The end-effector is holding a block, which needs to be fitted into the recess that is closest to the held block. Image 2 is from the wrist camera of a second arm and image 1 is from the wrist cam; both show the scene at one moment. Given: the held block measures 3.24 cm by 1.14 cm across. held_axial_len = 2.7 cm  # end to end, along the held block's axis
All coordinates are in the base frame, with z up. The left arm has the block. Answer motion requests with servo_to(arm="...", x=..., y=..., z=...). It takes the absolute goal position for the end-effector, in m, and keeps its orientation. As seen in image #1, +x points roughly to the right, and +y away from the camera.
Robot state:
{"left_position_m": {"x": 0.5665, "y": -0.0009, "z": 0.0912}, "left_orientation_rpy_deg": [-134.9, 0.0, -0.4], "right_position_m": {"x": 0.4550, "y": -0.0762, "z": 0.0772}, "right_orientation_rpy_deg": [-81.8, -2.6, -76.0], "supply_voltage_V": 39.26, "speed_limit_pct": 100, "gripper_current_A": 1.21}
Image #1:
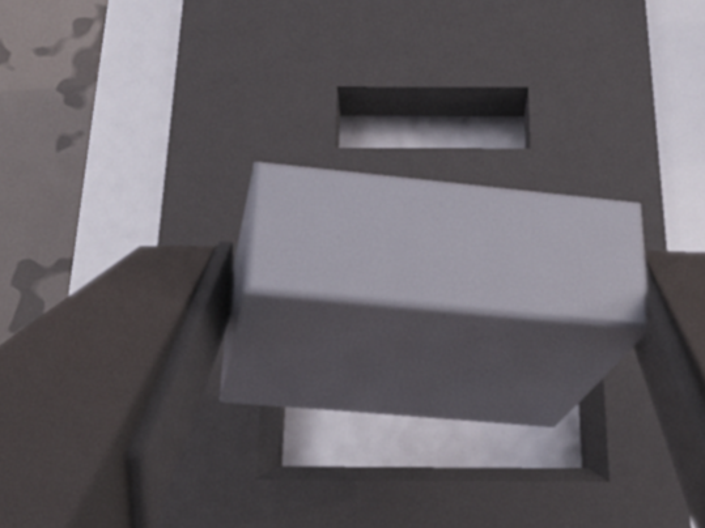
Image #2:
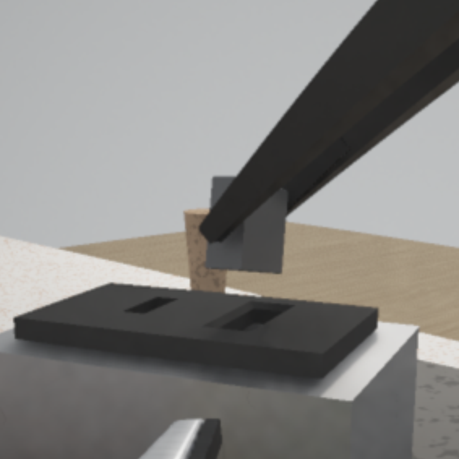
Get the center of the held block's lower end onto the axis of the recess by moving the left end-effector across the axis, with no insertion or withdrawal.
servo_to(arm="left", x=0.5706, y=-0.0010, z=0.0912)
